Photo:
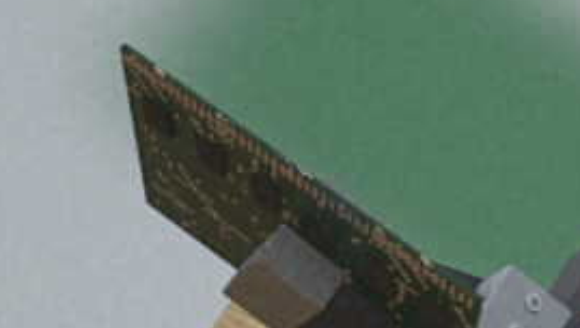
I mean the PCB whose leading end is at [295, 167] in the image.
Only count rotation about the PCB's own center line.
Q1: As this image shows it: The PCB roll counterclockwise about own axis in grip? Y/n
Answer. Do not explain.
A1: no
